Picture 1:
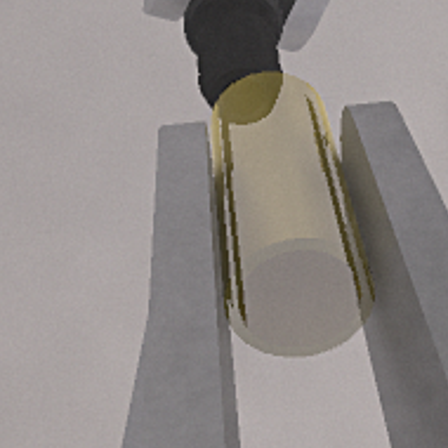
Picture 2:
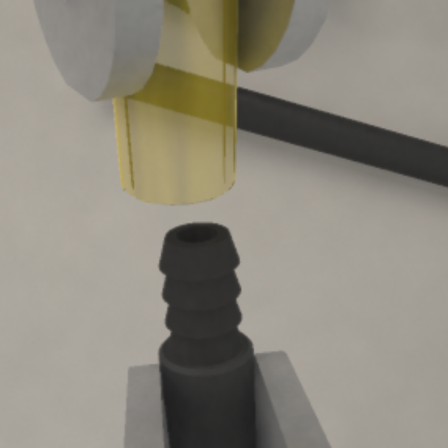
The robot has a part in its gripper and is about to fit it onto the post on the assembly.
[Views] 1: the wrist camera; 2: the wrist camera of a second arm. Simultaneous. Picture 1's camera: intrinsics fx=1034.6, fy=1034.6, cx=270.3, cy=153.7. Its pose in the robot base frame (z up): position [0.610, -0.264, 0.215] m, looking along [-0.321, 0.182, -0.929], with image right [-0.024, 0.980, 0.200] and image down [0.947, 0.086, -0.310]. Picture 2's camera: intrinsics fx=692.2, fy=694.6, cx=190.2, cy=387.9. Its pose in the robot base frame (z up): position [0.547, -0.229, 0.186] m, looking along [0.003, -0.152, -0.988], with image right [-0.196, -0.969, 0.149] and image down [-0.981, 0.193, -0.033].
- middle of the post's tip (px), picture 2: (197, 234)
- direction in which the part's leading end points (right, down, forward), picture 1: [-0.09, -0.51, 0.85]
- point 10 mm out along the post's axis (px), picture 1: (249, 148)
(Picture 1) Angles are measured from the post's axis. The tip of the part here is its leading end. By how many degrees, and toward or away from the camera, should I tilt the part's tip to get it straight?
6 degrees, toward the camera.
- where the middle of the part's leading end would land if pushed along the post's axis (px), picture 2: (183, 241)
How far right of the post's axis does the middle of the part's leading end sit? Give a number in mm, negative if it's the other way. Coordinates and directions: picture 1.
2
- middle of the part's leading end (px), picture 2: (178, 181)
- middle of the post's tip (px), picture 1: (243, 97)
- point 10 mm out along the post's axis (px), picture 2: (190, 149)
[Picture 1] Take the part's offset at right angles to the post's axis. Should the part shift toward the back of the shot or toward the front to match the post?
Toward the back
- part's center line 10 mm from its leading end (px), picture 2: (174, 88)
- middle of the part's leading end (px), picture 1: (268, 123)
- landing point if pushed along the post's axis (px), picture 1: (262, 87)
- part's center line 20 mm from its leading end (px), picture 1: (287, 227)
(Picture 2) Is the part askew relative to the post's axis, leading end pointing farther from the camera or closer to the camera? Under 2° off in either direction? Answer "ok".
farther
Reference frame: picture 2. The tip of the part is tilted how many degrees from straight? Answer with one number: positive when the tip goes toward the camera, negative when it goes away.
-5°
